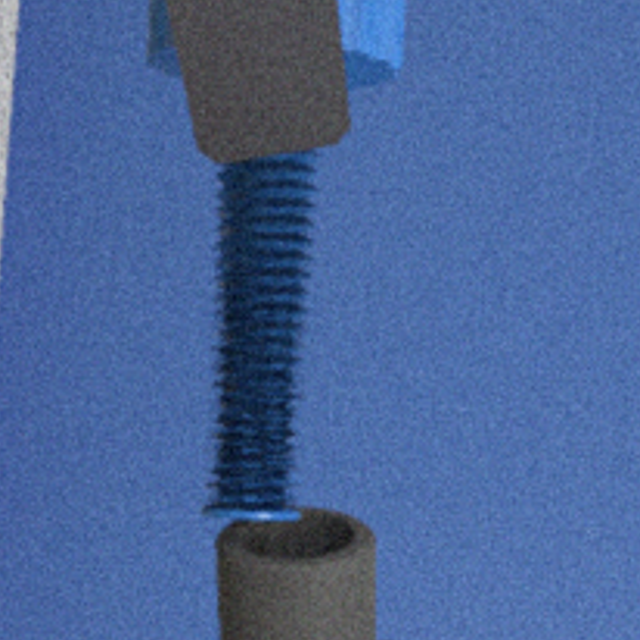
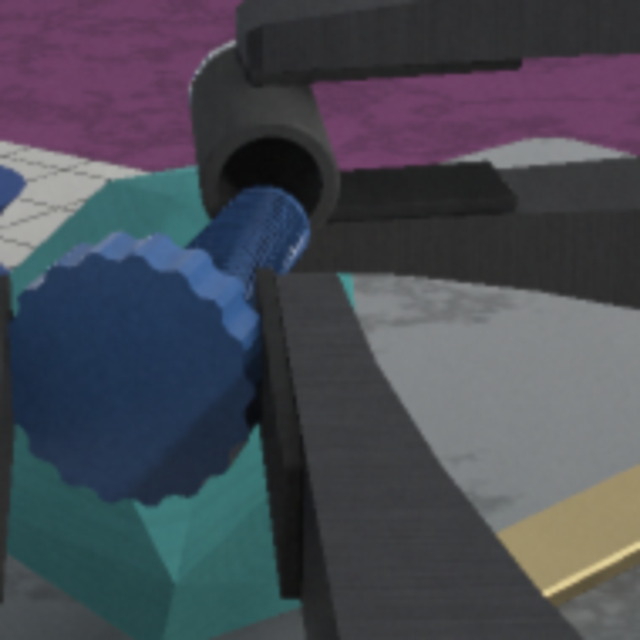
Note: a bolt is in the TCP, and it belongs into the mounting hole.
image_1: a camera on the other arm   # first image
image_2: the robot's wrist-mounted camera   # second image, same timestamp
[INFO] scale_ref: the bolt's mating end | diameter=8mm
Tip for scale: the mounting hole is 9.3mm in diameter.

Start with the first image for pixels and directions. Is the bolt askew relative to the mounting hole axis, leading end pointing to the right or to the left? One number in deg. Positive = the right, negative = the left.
-4.7

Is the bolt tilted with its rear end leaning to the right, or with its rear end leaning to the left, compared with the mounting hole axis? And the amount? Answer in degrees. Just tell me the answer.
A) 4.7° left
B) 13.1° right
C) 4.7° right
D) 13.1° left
C

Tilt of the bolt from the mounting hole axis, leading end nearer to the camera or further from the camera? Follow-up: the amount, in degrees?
nearer, 19.5°

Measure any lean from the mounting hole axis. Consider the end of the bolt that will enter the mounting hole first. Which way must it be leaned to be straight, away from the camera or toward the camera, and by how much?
Away from the camera, 19.5°
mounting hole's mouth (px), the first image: (295, 535)
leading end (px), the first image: (250, 517)
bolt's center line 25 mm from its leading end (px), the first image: (267, 184)
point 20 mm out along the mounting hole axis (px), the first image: (289, 277)
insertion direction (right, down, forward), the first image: [0.04, 0.91, 0.42]
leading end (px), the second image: (267, 228)
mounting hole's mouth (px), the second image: (270, 186)
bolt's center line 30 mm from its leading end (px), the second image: (161, 340)
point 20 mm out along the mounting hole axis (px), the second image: (289, 272)
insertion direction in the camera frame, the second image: [0.02, -0.35, 0.94]
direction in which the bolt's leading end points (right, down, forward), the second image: [0.36, -0.27, 0.89]
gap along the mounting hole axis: 1 mm
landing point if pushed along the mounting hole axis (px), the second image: (266, 222)
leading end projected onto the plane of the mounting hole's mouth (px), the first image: (250, 534)

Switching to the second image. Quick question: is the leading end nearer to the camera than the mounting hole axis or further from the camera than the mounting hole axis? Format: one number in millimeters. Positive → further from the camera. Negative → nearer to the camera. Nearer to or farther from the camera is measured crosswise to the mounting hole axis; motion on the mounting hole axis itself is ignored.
3

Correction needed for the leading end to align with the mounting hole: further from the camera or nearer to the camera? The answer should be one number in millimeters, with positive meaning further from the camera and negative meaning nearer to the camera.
-3
